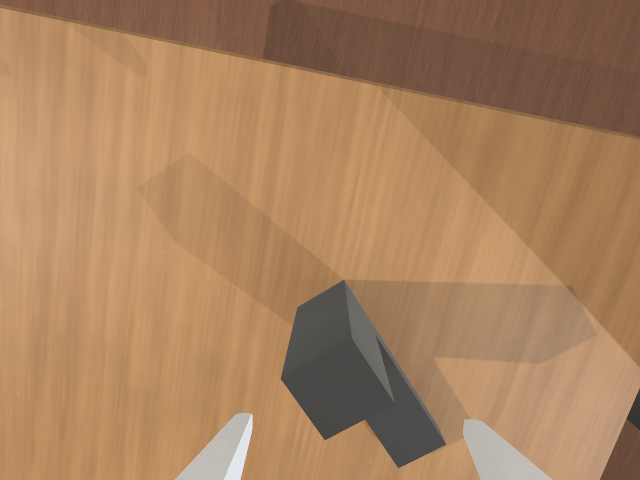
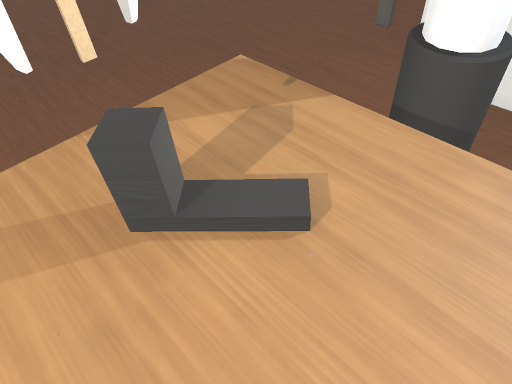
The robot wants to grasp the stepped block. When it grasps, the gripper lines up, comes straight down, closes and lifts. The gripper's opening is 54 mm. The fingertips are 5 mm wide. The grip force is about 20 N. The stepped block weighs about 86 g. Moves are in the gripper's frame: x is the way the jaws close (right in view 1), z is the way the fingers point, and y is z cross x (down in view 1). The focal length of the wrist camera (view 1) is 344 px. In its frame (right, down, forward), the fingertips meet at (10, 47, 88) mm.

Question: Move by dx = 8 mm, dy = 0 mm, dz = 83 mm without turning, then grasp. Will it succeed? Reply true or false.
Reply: false

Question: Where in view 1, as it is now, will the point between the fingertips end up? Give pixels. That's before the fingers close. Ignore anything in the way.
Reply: (359, 302)
